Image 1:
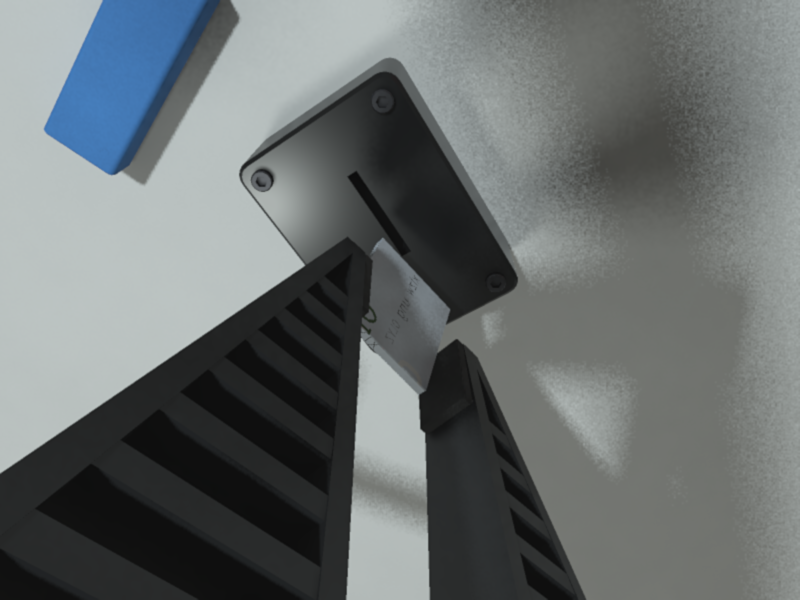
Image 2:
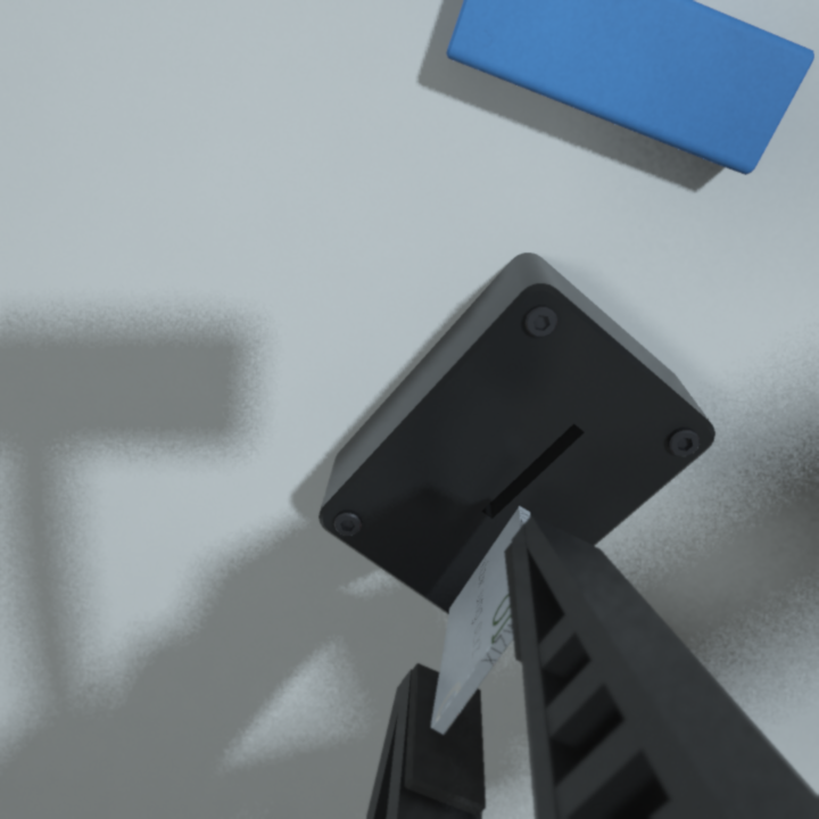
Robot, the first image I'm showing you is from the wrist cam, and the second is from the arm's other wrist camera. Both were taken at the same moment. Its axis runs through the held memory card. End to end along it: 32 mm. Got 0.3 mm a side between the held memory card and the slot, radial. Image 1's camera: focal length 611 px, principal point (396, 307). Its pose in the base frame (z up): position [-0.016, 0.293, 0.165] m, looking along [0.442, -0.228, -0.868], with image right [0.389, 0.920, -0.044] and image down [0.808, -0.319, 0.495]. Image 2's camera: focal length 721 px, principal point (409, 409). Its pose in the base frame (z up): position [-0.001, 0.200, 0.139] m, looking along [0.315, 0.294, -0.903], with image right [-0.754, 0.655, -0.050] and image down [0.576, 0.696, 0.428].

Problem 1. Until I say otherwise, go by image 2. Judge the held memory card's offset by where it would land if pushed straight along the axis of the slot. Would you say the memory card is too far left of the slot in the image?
Yes
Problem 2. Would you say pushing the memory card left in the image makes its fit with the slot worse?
Yes
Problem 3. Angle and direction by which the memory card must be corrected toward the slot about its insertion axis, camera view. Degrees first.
11° clockwise
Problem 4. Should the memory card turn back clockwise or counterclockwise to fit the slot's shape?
clockwise
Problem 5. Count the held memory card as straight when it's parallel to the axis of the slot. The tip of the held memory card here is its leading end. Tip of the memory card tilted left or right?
Right
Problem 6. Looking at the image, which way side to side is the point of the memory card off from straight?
Right
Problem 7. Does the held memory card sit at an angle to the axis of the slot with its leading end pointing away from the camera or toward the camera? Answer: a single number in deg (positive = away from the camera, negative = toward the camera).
+10
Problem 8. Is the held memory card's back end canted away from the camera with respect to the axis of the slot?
no
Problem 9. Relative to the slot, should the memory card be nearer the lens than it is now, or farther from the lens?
Nearer
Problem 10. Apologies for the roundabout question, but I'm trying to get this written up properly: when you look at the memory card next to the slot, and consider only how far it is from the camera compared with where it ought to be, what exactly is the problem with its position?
It's too far from the camera
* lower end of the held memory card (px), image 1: (414, 276)
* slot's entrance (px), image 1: (380, 215)
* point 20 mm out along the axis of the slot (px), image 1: (373, 248)
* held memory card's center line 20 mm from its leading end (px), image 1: (395, 320)
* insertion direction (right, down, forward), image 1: [0.04, -0.50, 0.87]
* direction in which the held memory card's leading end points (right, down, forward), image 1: [0.23, -0.51, 0.83]
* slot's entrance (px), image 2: (531, 472)
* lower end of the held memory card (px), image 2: (488, 561)
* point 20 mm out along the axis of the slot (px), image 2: (544, 536)
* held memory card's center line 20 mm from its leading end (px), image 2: (484, 622)
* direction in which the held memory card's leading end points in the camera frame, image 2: [0.14, -0.27, 0.95]
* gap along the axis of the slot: 11.2 mm
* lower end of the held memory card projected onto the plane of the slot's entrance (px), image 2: (485, 525)
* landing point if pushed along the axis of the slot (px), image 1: (415, 256)
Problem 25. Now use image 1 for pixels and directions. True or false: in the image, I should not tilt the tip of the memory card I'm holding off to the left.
False
